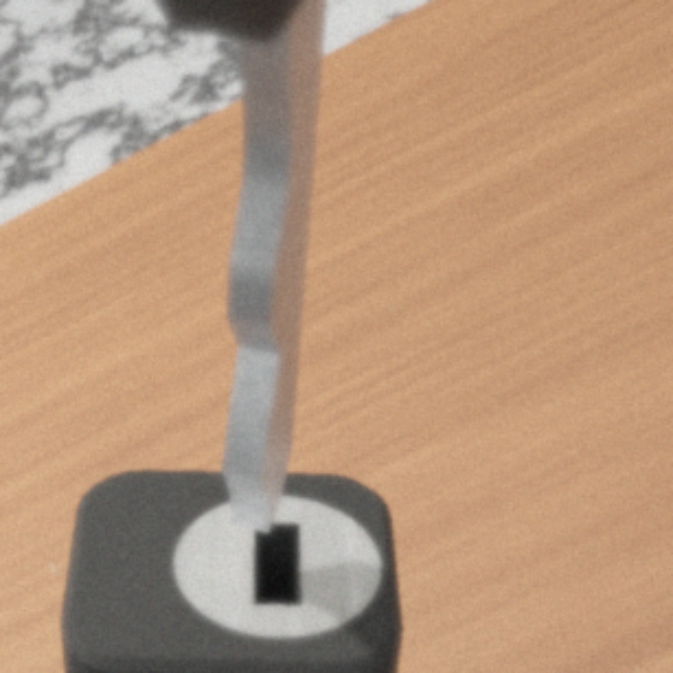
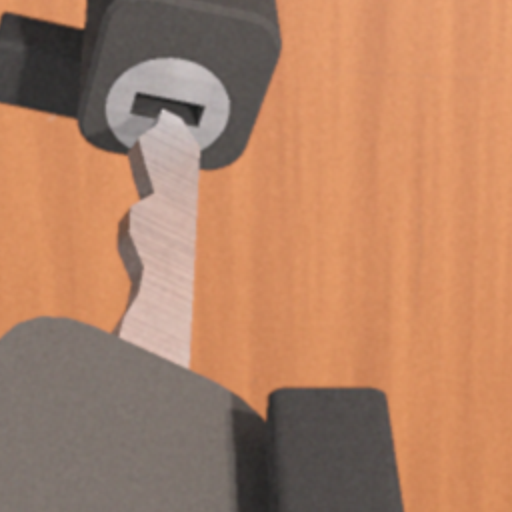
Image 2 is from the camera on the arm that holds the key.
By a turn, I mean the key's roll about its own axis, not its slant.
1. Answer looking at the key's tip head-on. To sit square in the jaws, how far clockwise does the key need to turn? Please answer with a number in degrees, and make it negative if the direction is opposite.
32
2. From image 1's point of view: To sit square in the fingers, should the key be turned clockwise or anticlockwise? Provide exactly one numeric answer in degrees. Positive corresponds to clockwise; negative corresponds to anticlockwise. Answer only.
-32
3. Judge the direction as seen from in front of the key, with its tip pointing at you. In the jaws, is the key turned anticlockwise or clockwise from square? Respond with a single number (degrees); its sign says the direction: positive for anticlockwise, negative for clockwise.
32
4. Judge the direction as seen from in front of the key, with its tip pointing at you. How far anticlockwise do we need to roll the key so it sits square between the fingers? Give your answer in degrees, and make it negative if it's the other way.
-32
